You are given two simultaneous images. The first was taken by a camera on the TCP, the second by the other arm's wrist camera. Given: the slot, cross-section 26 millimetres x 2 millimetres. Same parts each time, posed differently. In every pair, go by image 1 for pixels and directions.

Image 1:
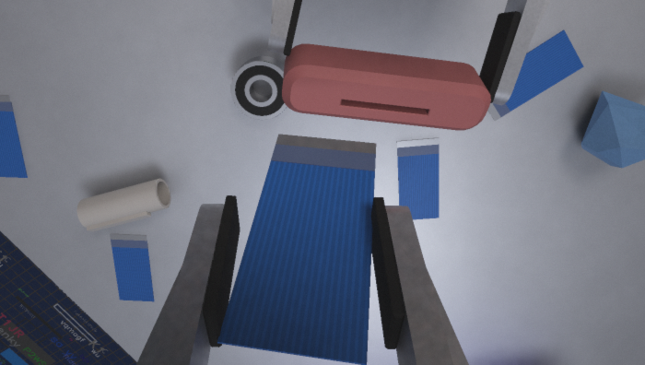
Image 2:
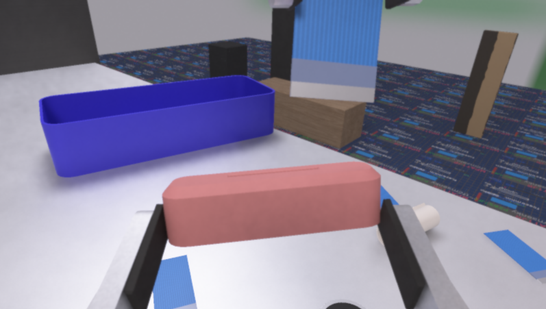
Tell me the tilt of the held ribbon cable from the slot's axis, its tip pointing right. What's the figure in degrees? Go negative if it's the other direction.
8

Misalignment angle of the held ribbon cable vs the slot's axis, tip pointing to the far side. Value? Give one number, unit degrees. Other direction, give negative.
-2

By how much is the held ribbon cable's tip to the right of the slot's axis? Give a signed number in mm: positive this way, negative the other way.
-17

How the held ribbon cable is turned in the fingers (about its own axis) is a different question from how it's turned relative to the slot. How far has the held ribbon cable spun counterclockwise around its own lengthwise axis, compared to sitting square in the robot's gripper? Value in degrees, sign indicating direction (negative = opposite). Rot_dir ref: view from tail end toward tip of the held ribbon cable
0
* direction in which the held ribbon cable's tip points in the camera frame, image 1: [0.15, -0.65, 0.75]

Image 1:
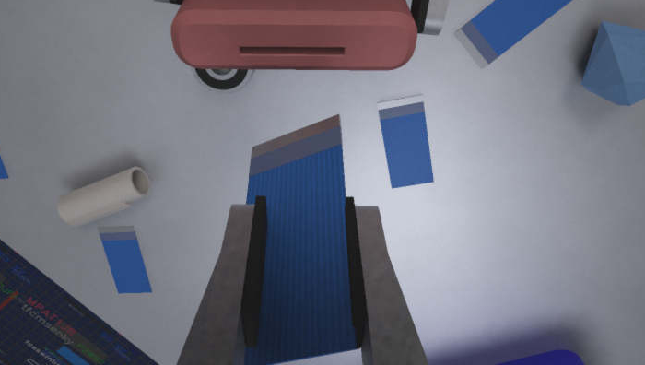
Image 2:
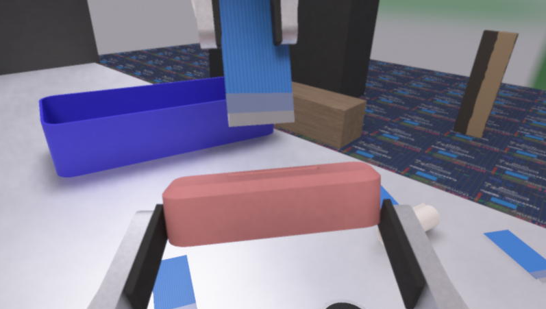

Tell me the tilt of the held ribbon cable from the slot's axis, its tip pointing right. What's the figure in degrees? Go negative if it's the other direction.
0

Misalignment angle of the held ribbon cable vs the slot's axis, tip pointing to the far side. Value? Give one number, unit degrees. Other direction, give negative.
-7

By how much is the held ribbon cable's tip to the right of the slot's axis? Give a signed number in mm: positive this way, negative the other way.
2

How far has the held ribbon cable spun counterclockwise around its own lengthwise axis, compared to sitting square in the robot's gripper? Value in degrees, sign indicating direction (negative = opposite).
29
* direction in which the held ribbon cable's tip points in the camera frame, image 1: [0.01, -0.72, 0.69]
